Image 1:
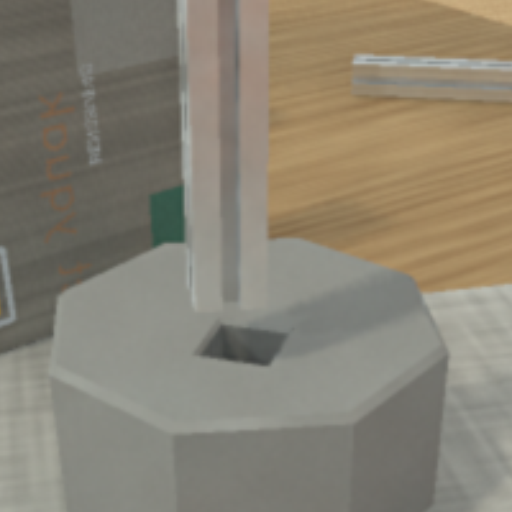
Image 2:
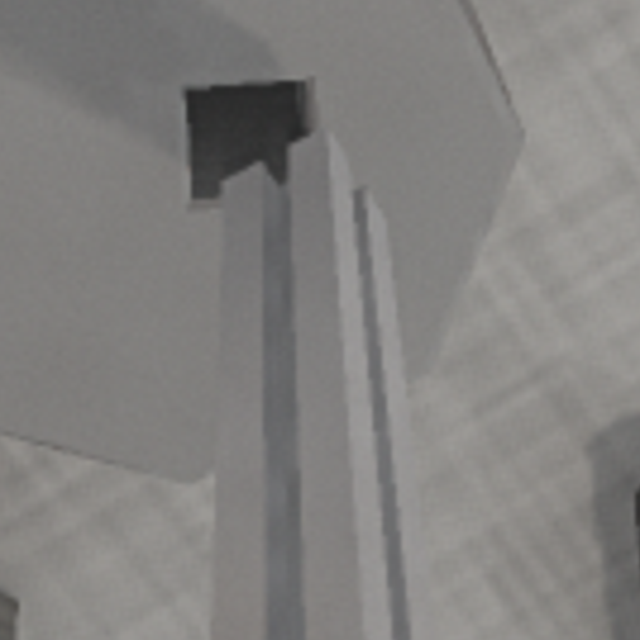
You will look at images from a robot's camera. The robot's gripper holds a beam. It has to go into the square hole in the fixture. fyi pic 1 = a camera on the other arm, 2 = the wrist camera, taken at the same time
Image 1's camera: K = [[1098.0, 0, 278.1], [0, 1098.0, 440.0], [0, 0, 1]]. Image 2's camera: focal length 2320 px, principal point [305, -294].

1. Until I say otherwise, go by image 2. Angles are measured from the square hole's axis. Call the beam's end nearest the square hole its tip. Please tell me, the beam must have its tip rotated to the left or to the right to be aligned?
To the left.
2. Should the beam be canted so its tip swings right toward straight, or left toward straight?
Left
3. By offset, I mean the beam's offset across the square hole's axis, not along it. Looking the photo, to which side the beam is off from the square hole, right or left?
Right
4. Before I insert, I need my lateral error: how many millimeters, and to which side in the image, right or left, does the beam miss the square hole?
4.0 mm, right
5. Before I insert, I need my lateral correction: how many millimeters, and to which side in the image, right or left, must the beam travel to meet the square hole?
4.0 mm, left
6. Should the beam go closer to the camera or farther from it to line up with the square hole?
Closer
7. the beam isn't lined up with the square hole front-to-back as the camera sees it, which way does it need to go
forward, toward the camera
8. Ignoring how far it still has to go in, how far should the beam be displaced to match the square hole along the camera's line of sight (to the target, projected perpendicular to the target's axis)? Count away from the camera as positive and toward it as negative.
-1.5 mm
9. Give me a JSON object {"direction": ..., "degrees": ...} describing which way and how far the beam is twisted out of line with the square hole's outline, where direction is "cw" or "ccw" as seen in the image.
{"direction": "ccw", "degrees": 27.0}
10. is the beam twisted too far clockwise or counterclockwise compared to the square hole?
counterclockwise
